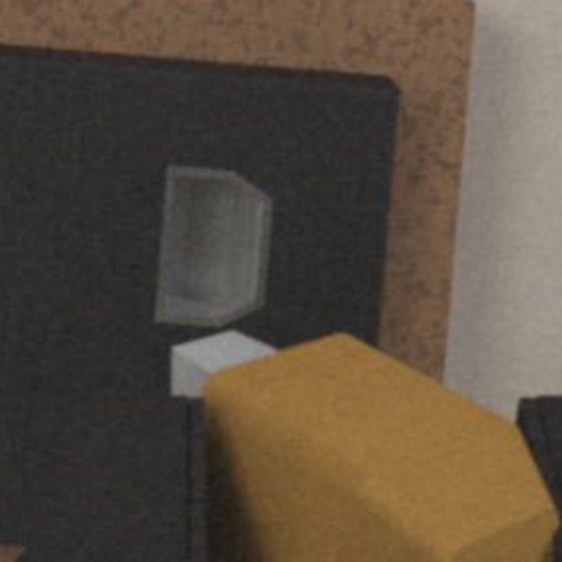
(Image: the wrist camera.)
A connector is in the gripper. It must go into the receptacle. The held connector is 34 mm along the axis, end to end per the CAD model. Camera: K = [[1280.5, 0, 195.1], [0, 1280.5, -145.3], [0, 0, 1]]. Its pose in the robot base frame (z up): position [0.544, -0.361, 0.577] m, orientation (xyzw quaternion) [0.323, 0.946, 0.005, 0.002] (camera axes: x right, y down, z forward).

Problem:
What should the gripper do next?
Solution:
Swing the connector's rear end 34° left and 4° closer to the camera, pivoting on its leading end. Turn it 5° clockwise, as seen from its rear end. Shift the connector 2 mm closer to the camera. Then push it straight in.

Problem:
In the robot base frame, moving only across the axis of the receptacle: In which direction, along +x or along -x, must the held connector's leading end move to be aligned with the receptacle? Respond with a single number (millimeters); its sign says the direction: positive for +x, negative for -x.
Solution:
-1

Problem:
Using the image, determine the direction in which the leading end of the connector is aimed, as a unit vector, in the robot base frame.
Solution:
[0.43, -0.37, -0.83]

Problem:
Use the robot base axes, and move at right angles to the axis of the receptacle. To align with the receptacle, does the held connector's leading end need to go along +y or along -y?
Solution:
-y
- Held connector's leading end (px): (220, 425)
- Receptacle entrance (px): (214, 248)
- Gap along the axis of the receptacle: 45 mm
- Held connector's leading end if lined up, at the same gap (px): (222, 405)
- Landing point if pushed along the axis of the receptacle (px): (213, 263)
